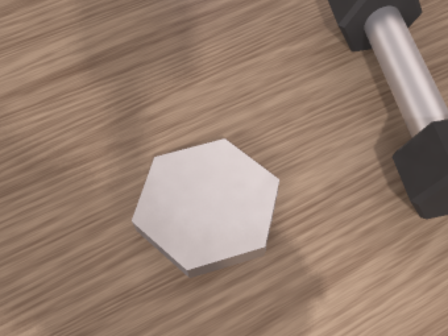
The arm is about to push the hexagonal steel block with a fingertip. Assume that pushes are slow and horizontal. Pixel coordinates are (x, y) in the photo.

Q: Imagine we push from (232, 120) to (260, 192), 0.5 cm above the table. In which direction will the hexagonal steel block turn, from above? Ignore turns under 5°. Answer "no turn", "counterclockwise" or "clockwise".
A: clockwise
